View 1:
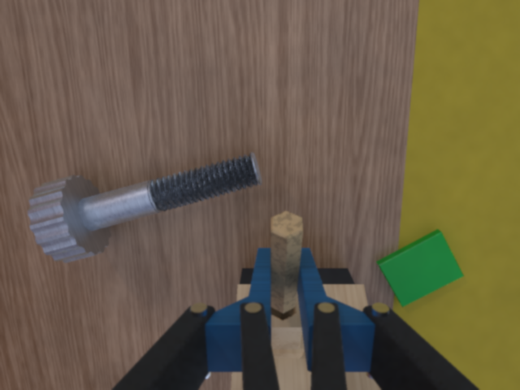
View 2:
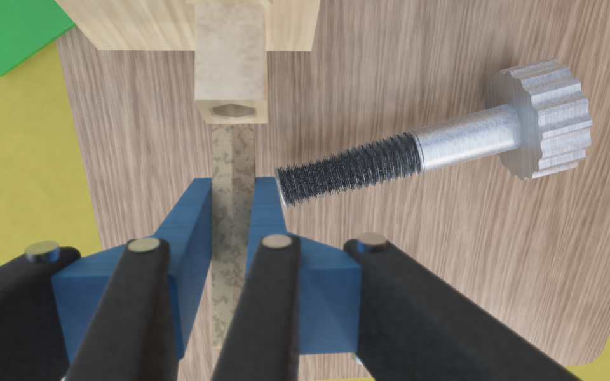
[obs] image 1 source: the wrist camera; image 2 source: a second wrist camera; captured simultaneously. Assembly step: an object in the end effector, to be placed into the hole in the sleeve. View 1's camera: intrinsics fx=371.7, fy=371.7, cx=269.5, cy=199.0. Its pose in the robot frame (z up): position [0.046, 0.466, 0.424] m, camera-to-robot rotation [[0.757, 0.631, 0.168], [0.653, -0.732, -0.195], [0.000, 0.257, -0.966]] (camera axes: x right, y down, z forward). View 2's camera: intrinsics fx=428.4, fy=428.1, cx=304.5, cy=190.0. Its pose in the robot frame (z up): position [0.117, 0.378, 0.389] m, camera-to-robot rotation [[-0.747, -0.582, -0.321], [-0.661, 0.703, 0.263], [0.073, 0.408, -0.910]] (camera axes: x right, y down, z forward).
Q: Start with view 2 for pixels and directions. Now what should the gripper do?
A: It's lined up and straight, so push it straight in.
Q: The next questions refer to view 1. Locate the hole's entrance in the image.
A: [282, 306]
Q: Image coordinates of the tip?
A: [282, 301]
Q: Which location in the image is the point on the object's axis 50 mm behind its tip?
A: [286, 226]
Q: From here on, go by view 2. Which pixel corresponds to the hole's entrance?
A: [233, 112]
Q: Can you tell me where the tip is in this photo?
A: [234, 130]
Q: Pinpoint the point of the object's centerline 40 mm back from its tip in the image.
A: [235, 293]
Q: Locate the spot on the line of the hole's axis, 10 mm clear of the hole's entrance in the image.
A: [234, 151]
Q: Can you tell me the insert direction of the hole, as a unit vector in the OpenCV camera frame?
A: [-0.03, -0.99, 0.14]
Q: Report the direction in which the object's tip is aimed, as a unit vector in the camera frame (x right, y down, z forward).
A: [-0.03, -0.99, 0.14]
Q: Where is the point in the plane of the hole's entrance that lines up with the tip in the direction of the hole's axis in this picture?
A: [233, 112]
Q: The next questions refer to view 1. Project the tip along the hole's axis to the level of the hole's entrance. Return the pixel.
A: [282, 306]
